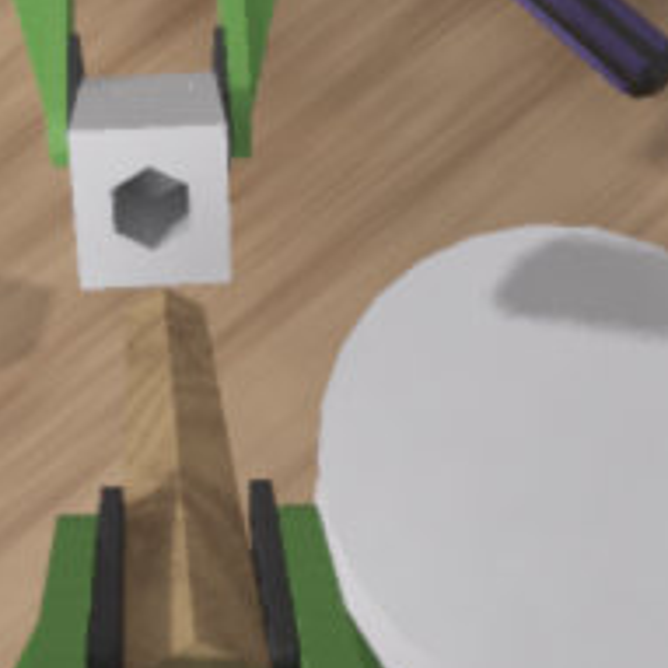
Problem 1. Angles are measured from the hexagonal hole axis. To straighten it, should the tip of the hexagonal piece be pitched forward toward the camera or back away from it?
The tip should be pitched forward toward the camera.

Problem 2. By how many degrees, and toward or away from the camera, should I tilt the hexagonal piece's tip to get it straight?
4 degrees, toward the camera.

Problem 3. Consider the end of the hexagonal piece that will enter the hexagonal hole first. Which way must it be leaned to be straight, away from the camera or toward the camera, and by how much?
Toward the camera, 4°

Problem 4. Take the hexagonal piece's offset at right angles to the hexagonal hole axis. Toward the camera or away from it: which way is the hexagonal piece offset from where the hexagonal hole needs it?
Away

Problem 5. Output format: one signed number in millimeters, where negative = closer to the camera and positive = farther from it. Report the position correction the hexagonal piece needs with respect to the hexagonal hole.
-9.2

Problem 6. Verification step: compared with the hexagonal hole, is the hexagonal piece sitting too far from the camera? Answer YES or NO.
YES

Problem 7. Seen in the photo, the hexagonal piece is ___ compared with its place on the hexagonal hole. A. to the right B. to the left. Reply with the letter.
A
